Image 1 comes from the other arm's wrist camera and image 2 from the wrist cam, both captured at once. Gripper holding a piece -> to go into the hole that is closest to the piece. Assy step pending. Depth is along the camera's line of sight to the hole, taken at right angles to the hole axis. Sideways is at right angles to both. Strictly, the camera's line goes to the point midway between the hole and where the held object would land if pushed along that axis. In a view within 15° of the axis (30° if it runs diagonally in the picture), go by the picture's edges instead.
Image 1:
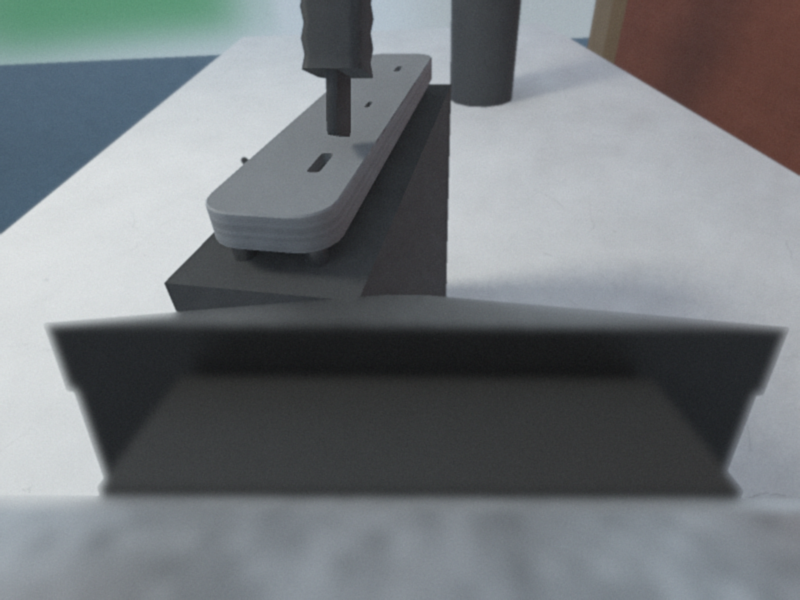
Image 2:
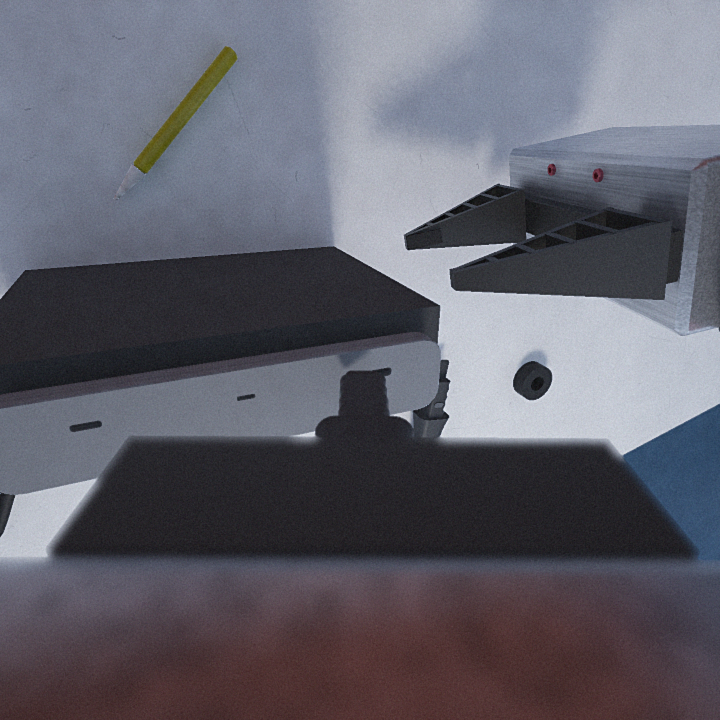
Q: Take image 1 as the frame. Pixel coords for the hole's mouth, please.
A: (320, 162)

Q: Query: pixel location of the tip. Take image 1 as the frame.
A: (339, 136)

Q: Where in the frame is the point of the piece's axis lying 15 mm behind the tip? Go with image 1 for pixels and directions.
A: (338, 64)

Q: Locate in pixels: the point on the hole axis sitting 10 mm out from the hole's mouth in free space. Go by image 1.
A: (313, 116)

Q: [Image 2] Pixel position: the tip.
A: (362, 374)

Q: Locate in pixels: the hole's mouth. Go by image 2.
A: (376, 373)

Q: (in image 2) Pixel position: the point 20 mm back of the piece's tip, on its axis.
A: (363, 406)

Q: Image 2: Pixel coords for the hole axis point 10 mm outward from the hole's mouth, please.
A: (389, 386)

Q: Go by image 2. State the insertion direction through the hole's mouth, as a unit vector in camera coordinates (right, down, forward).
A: [-0.38, -0.38, 0.84]

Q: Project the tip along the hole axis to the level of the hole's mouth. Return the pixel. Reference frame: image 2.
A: (358, 369)

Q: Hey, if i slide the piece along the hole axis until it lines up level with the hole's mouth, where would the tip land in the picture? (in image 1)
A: (341, 151)

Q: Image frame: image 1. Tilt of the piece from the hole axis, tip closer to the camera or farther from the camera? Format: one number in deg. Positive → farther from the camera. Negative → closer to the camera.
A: -21

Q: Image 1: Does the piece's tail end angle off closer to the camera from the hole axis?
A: No

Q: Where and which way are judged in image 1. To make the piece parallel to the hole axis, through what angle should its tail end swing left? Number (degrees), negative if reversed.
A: 7

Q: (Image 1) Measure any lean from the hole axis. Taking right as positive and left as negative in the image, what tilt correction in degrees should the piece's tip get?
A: 7°

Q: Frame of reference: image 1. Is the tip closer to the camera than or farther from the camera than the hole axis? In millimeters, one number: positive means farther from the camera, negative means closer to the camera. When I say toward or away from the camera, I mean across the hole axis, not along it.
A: 5.2

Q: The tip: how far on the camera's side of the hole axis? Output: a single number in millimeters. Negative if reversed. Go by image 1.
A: -5.2

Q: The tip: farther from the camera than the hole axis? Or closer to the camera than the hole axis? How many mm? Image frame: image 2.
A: 6.4 mm closer
